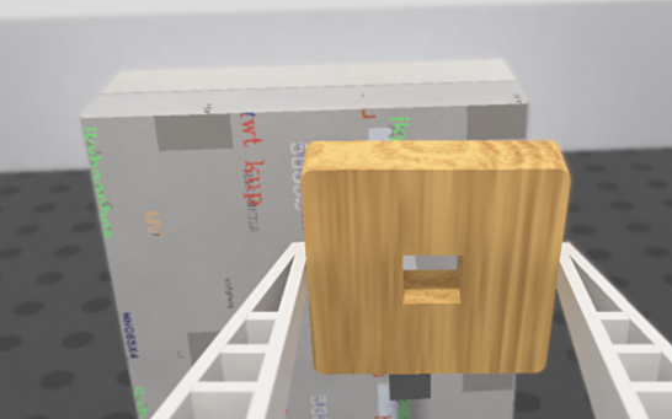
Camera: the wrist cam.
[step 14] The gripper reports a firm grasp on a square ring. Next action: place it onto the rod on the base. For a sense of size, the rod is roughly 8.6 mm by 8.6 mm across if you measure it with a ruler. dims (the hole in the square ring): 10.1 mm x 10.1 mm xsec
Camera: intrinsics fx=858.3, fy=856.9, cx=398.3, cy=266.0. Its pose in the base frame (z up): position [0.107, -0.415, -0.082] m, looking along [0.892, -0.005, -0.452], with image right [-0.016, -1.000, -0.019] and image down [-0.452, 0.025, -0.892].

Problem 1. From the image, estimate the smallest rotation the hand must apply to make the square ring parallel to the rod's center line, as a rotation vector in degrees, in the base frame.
[0, 8, 2]

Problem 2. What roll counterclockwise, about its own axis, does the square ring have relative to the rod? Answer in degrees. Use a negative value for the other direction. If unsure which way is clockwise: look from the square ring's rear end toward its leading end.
-1.1

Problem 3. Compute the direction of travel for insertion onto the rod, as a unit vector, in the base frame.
[1.00, 0.03, 0.00]

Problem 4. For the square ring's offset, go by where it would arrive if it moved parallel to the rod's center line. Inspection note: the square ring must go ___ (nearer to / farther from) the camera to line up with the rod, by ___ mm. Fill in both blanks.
Farther from, 33.4 mm

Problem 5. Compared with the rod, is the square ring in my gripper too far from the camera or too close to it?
It's too close to the camera.

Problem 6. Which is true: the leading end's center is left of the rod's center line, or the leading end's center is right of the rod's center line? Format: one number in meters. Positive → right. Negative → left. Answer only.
+0.0073

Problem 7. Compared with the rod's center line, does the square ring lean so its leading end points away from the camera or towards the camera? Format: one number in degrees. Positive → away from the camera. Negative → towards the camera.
-7.7

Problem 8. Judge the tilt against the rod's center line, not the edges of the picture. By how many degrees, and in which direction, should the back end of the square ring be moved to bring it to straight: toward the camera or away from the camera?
7.7°, toward the camera

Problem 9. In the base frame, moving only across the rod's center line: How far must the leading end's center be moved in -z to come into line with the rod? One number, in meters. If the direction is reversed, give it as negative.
+0.0340
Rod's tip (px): (410, 382)
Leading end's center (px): (429, 246)
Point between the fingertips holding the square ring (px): (430, 253)
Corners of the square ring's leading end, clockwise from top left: (304, 140), (561, 139), (536, 337), (317, 338)
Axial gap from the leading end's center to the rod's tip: 0.0068 m
